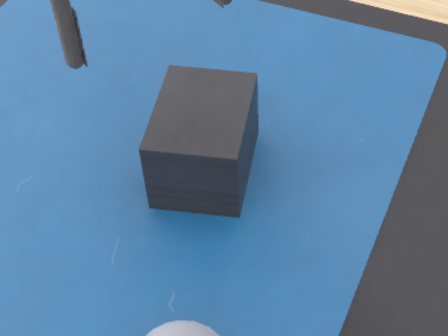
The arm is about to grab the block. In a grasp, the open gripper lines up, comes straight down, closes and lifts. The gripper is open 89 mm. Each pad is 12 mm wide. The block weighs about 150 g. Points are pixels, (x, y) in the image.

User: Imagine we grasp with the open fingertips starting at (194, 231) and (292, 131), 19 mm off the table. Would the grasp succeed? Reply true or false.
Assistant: false
